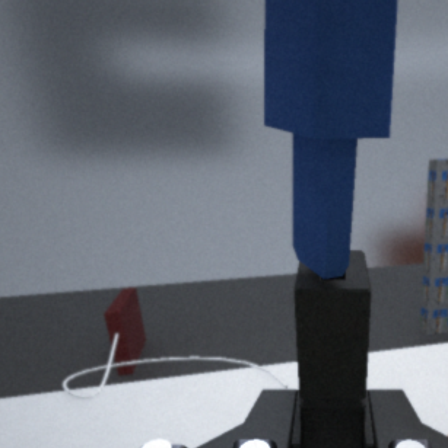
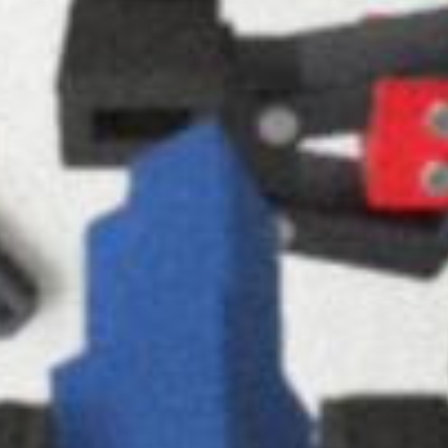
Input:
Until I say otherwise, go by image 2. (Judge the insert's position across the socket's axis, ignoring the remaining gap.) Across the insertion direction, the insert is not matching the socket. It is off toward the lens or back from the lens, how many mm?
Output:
Back from the lens, 2 mm.
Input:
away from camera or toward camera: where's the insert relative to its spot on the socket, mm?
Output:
away from camera, 2 mm
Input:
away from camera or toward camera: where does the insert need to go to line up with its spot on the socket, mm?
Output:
toward camera, 2 mm
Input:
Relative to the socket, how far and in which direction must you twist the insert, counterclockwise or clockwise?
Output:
Twist it 30° clockwise.
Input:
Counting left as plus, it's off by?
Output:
-4 mm
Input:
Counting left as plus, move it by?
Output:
4 mm
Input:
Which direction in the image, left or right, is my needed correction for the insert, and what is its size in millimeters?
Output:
Left, 4 mm
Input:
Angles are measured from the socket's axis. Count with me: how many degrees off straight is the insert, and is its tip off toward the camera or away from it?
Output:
3 degrees, away from the camera.
